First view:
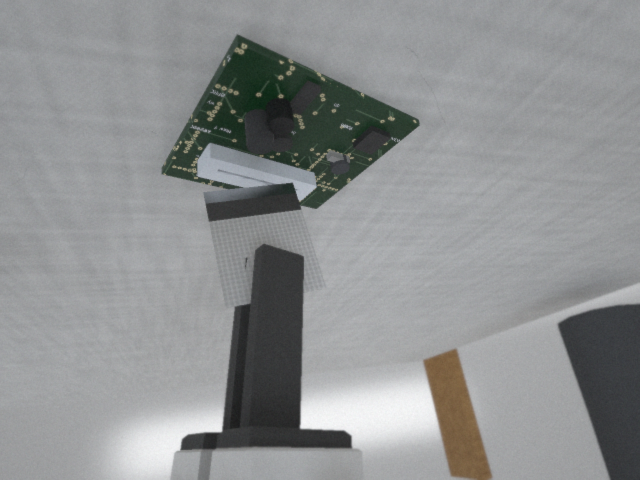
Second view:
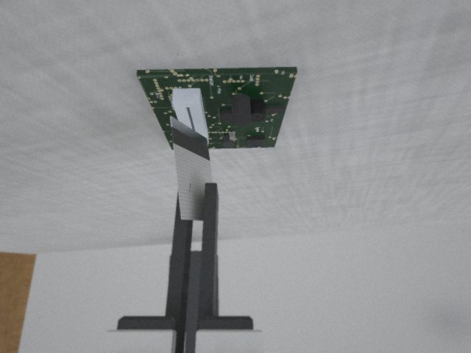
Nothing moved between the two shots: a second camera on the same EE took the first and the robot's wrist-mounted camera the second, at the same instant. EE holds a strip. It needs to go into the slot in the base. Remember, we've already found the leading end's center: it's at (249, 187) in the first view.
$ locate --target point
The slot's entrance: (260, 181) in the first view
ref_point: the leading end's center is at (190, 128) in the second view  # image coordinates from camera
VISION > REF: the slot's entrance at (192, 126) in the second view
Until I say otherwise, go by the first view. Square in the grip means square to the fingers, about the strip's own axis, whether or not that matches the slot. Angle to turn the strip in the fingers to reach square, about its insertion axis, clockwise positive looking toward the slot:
+22°

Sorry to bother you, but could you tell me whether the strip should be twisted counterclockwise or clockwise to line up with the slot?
Clockwise

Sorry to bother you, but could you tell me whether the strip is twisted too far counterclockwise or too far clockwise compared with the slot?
Counterclockwise

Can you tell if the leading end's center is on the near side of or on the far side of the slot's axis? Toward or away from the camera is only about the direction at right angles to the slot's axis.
Near side

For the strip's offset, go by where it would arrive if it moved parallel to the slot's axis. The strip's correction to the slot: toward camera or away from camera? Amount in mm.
Away from camera, 1.6 mm.

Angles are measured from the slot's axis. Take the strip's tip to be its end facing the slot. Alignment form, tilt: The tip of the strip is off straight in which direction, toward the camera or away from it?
The tip is off straight by 4° away from the camera.

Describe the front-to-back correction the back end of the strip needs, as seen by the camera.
Leaning away from the camera
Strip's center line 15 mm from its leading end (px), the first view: (260, 230)
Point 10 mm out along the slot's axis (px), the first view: (263, 210)
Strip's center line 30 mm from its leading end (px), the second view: (200, 205)
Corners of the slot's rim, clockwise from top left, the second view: (186, 108), (189, 108), (197, 141), (195, 141)
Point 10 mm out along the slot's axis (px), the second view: (192, 149)
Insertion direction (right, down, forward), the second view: [-0.03, -0.94, 0.33]
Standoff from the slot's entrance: 2.9 mm
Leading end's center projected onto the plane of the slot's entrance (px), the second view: (190, 121)
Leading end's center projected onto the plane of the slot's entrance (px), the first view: (248, 179)

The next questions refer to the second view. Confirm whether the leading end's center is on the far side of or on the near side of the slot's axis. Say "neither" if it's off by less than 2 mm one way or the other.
Near side

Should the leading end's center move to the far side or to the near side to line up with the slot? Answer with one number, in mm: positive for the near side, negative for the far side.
-3.6
